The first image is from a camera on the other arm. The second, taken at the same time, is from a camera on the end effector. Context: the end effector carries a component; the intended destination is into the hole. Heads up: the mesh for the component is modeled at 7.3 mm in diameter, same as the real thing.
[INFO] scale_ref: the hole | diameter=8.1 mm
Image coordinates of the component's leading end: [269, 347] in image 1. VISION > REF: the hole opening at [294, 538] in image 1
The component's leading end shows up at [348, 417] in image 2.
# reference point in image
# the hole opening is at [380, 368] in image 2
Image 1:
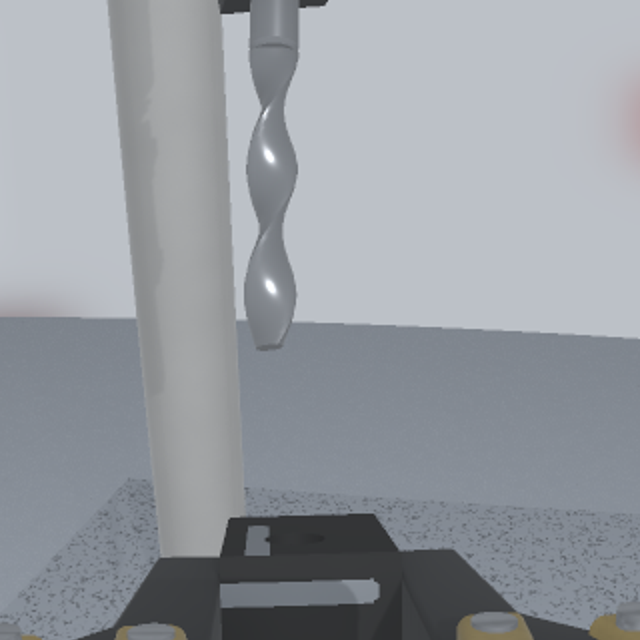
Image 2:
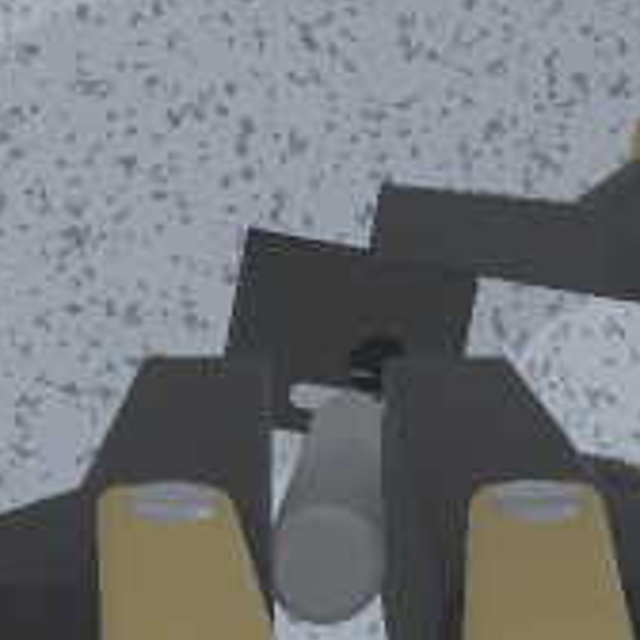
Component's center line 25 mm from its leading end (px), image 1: [272, 173]
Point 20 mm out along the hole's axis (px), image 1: [291, 387]
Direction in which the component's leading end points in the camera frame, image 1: [-0.01, 1.00, -0.03]
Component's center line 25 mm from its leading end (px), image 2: [343, 447]
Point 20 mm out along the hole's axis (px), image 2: [399, 394]
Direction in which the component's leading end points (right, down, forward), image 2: [0.08, 0.06, 0.99]
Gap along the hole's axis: 25.4 mm
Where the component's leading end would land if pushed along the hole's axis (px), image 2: [329, 381]
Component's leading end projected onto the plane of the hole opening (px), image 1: [274, 531]

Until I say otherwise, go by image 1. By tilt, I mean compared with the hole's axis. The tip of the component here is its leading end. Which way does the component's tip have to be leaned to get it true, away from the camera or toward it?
Away

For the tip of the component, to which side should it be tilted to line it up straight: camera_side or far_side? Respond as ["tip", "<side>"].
["tip", "far_side"]

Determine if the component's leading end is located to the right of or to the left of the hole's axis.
Left

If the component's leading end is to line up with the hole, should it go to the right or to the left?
Right

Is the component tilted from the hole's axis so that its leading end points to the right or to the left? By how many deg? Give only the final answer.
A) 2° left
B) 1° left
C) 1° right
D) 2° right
A

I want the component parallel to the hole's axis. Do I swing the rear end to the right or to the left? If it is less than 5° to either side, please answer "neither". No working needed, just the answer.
neither

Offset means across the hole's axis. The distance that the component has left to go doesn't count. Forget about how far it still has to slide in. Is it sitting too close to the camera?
No

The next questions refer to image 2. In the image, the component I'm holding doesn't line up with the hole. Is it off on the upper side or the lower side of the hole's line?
lower

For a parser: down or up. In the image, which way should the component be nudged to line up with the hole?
up
